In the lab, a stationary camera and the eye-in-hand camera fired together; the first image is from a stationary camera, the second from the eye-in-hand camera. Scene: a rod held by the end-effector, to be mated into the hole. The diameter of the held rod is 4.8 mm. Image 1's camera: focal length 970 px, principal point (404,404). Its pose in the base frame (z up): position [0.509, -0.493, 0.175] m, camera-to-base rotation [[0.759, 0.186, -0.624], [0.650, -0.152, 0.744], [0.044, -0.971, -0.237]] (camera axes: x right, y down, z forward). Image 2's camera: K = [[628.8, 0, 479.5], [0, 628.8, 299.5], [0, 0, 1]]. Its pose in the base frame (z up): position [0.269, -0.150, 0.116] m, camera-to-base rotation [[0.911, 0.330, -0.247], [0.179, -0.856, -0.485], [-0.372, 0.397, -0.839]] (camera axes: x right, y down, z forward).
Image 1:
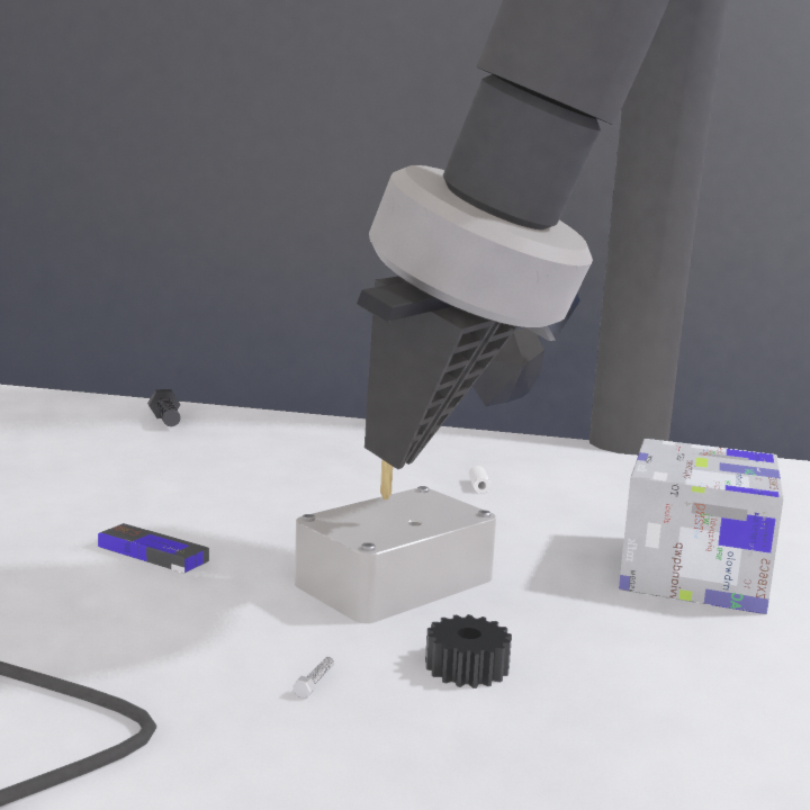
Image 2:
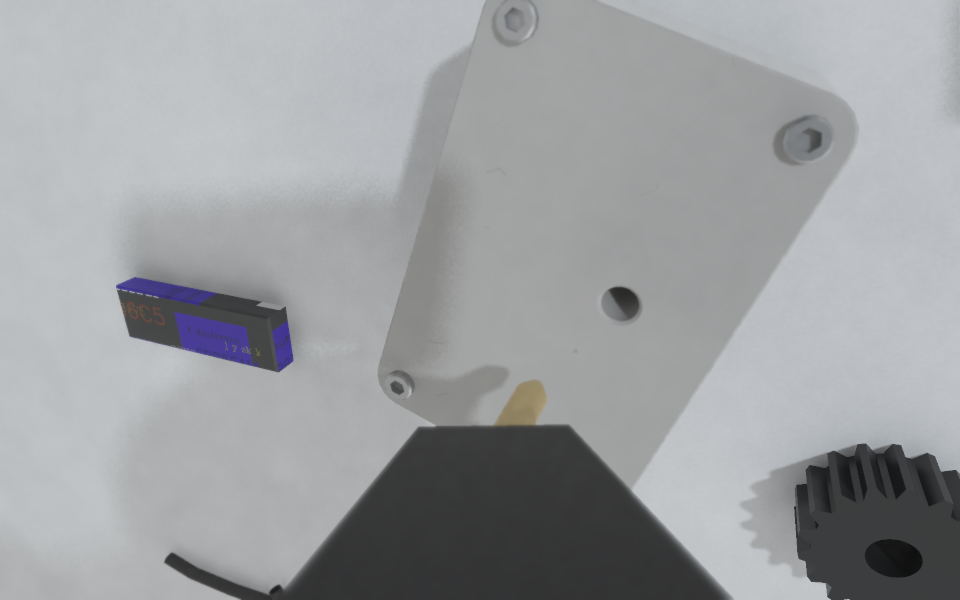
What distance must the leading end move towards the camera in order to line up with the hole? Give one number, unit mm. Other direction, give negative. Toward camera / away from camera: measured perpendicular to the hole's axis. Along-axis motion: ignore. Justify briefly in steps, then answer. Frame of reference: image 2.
Image 2: leading end at (536,385), hole at (619,305)
Image 1: leading end at (385,499), hole at (414,523)
Let g be the gap along the axis, d the offset away from image 2's camera, and s the offset to the right in image 2
s ≈ -5.3 mm
In image 2 it looks 15.6 mm out along the axis: 0.44 g + 0.89 d + 0.06 s = 15.6
In image 1 it looks 9.3 mm out along the axis: 0.94 g - 0.24 d - 0.26 s = 9.3
Solving: g = 11.5 mm, d = 12.2 mm
=> 12.2
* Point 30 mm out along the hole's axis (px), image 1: (417,455)
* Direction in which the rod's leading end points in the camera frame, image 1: [-0.05, 0.97, 0.24]
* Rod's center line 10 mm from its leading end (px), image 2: (514,424)
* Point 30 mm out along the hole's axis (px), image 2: (569,415)
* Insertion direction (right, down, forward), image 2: [0.37, -0.40, 0.84]
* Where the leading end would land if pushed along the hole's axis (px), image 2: (557,349)
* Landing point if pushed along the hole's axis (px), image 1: (384,525)

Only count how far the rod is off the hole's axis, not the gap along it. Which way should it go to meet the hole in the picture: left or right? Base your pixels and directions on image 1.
Right

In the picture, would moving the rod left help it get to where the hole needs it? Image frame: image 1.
No

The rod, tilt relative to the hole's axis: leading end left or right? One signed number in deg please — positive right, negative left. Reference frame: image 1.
0
